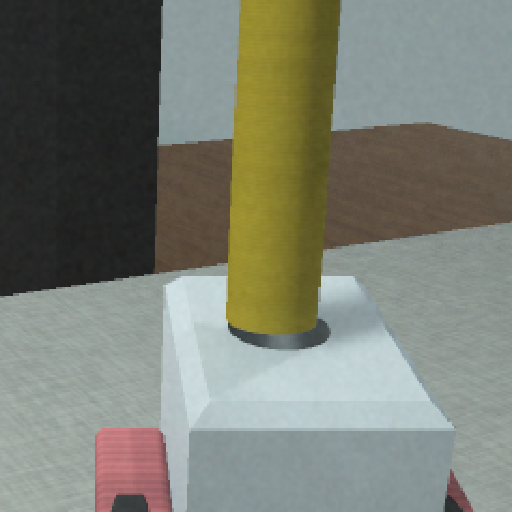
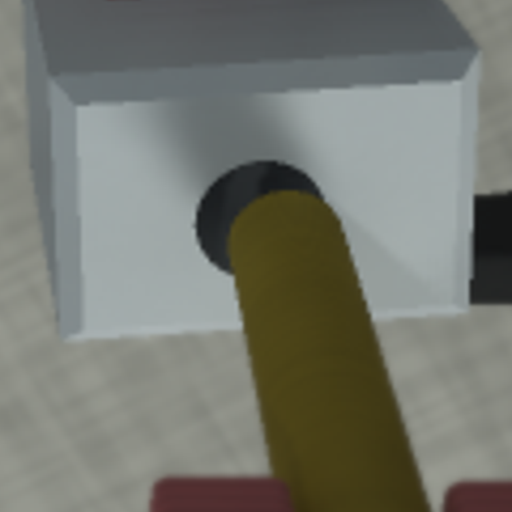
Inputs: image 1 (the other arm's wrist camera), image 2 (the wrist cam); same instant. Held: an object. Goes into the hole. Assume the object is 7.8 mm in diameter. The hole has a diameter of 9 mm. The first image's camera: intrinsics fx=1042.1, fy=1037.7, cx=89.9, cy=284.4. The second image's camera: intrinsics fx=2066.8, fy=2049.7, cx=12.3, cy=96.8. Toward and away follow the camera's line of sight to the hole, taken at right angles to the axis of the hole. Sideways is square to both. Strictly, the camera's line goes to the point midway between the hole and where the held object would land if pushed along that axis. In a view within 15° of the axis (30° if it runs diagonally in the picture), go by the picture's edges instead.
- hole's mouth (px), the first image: x=278, y=328
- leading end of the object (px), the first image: x=271, y=319
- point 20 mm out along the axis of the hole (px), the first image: x=296, y=104
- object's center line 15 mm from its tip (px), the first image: x=281, y=147
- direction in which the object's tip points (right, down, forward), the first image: [0.00, 0.95, 0.31]
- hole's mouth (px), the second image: x=261, y=221
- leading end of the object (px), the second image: x=286, y=242
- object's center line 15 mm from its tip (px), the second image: x=313, y=352
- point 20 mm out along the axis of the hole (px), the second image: x=319, y=367
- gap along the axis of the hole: 1.5 mm
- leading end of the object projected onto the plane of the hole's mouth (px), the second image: x=282, y=233
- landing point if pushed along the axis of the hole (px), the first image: x=270, y=335

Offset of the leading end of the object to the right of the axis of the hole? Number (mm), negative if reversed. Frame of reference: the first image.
-0.7

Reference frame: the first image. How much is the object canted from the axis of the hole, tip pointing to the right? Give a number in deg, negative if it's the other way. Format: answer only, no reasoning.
+1

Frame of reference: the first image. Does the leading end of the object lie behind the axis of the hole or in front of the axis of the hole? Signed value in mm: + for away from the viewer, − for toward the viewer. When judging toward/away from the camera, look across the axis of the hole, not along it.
-1.6

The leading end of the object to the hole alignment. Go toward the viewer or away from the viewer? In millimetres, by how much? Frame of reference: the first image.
1.6 mm away

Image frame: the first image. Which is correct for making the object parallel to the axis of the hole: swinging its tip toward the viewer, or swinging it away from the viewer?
away

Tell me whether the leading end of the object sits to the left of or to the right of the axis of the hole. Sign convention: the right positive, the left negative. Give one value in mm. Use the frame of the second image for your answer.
+1.0

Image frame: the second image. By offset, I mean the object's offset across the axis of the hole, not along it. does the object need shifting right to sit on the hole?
no
